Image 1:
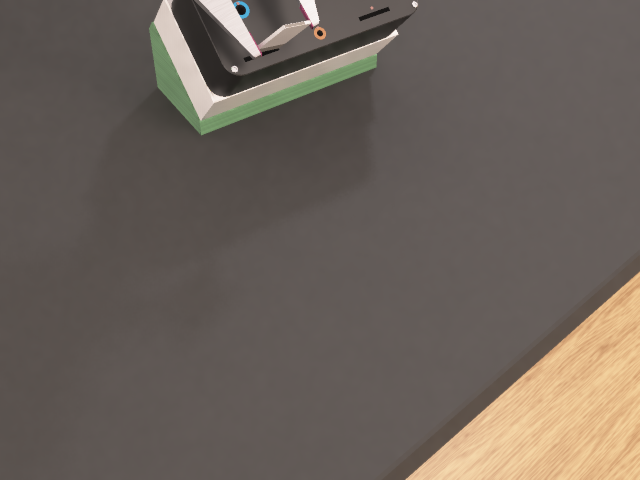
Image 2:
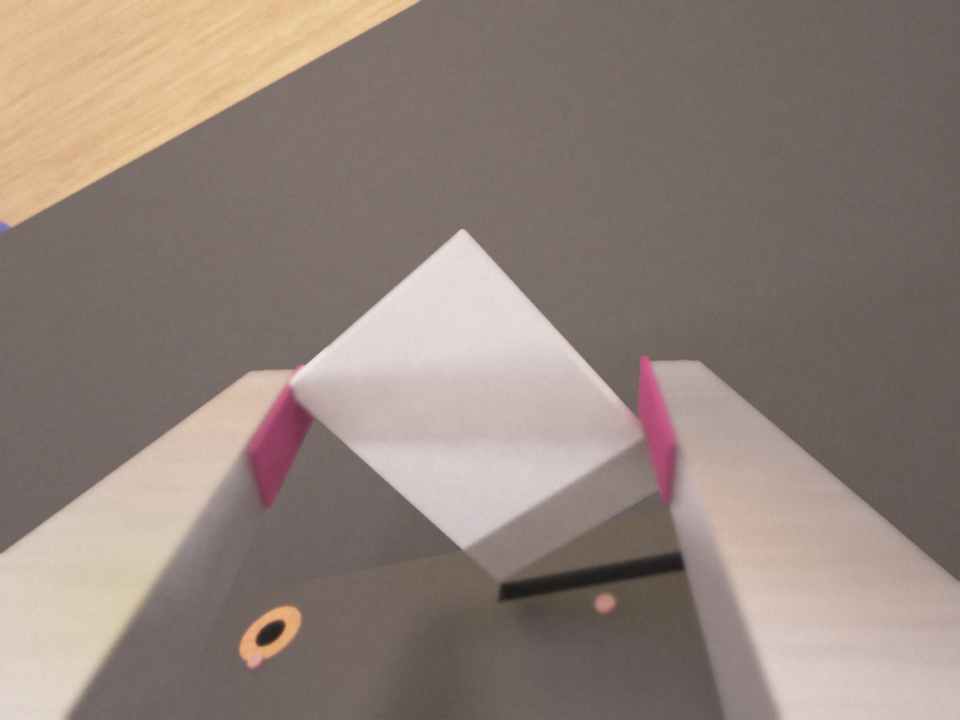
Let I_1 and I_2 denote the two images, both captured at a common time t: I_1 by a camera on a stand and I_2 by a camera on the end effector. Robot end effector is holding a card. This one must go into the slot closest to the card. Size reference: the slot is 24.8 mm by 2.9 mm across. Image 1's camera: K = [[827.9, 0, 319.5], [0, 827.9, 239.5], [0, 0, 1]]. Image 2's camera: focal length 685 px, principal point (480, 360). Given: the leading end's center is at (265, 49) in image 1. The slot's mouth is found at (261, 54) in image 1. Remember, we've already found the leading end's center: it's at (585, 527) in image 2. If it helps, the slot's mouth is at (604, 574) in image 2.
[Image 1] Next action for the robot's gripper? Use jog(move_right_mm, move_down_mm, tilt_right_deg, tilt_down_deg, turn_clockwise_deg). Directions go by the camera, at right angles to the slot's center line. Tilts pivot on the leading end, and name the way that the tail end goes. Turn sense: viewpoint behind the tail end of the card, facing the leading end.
jog(0.0, 0.1, -19, 10, 0)

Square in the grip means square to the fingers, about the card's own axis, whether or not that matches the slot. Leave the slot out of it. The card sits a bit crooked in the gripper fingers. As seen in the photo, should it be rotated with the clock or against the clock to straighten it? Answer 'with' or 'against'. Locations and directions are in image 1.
against

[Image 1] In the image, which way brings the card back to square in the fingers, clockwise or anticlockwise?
anticlockwise
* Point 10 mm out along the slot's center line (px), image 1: (266, 47)
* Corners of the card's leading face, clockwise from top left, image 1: (250, 50), (277, 45), (279, 48), (252, 54)
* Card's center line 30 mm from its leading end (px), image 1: (295, 25)
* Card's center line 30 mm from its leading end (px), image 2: (383, 328)
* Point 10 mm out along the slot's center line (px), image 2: (577, 505)
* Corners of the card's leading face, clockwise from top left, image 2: (501, 569), (679, 464), (682, 477), (500, 582)
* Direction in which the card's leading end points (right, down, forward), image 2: [0.67, 0.69, 0.27]
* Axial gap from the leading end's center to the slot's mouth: 7 mm
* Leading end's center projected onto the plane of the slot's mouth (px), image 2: (603, 574)
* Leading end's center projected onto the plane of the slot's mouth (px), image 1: (261, 53)

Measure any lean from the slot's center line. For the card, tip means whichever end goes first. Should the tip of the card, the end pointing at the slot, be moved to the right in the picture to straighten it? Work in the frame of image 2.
No

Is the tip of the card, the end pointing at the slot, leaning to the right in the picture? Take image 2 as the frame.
Yes
